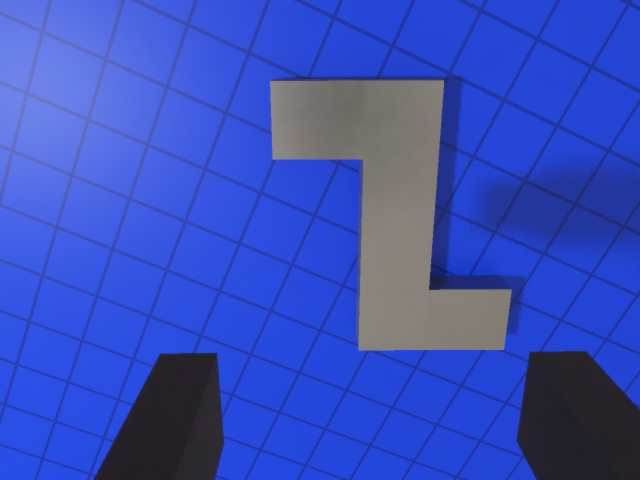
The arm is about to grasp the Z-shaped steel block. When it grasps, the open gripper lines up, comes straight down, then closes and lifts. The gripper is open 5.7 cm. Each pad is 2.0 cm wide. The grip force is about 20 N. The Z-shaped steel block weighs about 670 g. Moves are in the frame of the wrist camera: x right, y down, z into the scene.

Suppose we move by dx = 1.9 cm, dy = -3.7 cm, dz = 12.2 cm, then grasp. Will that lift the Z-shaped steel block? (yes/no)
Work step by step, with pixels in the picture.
Open fingertips: [321, 221] and [455, 220]
Their height above the table: 0.7 cm
Way in: clear.
The fingers overlap it by 0.8 cm from their tips.
Width at the pads: 2.9 cm
Once gripped, the pads press on it head-on.
Weight: about 670 g
Center of mass: [394, 221], 0.2 cm horizontally from the middle of where it's gripped
The pads can hold that.
Answer: yes

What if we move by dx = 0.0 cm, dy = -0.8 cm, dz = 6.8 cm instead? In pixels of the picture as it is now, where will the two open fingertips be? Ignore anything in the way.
[261, 308] and [439, 307]

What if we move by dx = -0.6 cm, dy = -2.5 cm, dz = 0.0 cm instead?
[191, 262] and [489, 261]

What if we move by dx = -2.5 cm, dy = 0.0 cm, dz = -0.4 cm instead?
[84, 400] and [393, 398]

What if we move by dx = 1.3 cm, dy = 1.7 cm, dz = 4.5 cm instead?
[300, 406] and [505, 405]

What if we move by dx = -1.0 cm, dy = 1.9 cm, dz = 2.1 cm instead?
[197, 448] and [443, 446]

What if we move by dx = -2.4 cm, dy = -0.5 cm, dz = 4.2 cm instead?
[163, 330] and [372, 329]

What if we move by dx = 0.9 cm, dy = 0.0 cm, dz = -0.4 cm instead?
[267, 400] and [576, 398]
